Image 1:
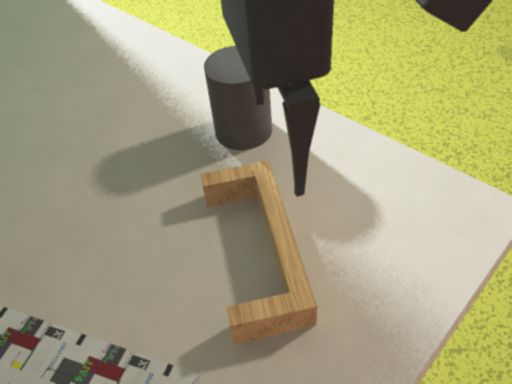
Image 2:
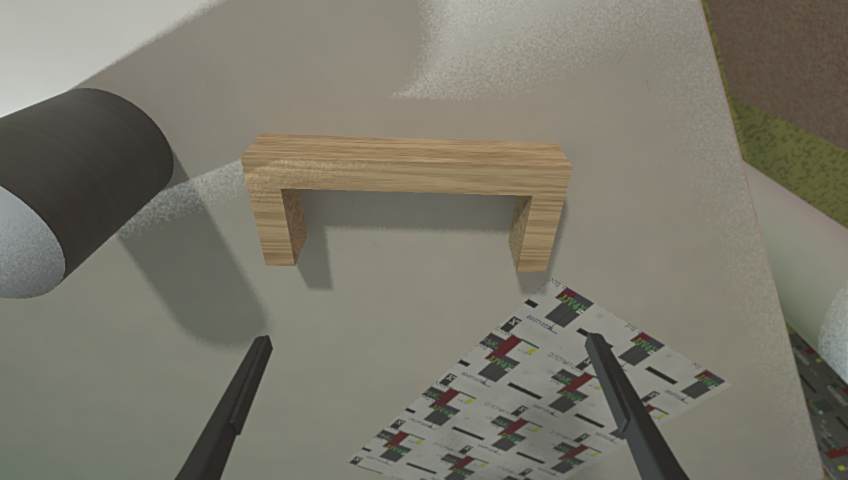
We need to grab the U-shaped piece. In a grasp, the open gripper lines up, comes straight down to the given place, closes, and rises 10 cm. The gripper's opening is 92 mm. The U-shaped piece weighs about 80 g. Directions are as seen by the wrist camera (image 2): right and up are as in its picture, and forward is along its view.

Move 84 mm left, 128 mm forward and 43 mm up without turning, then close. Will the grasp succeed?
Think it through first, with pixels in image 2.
Open fingertips: (209, 218) and (362, 216)
Their height above the table: 6 mm
Way in: clear.
The fingers overlap it by 25 mm from their tips.
Width at the pads: 16 mm
Once gripped, the pads press on it head-on.
Weight: about 80 g
Center of mass: (408, 185), 79 mm horizontally from the middle of where it's gripped
The pads can hold that.
Answer: Yes.

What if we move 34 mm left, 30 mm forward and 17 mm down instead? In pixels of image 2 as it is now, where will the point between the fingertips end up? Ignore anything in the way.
(335, 368)

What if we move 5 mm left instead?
(411, 340)

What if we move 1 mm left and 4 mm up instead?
(423, 325)

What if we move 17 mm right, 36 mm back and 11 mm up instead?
(511, 327)

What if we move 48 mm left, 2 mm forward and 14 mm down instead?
(267, 385)

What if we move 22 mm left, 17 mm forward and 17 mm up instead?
(361, 276)
